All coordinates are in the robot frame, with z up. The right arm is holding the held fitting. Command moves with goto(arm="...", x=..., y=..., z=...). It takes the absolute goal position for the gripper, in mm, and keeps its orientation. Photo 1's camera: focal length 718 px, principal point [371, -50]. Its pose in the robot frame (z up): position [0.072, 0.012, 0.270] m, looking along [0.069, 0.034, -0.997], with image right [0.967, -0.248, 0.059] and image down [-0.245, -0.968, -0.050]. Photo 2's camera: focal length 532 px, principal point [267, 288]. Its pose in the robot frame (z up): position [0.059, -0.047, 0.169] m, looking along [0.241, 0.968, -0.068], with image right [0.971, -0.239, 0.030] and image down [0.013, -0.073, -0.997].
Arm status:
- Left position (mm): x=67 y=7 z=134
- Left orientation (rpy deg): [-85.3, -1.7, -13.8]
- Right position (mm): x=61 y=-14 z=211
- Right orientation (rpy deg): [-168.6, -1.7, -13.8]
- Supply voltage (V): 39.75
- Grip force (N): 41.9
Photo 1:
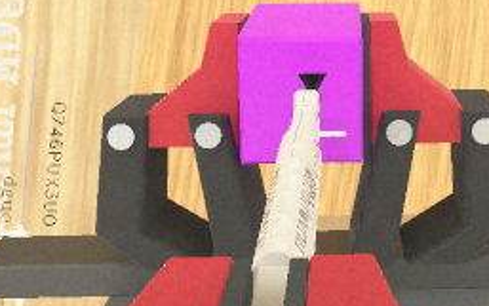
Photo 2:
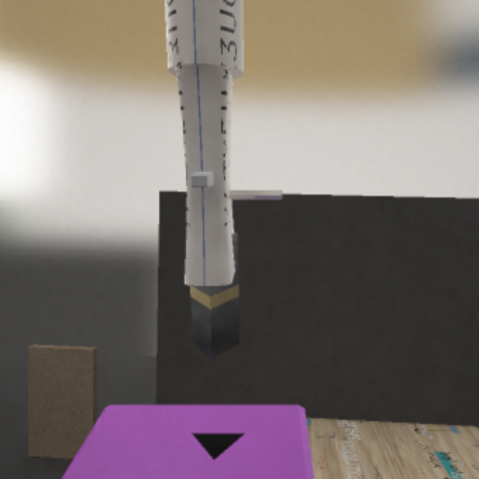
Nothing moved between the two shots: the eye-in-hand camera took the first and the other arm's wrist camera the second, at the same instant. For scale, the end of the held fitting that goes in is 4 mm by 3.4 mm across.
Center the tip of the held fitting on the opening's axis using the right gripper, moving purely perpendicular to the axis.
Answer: goto(arm="right", x=61, y=-14, z=211)
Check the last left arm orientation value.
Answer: [-85.3, -1.7, -13.8]
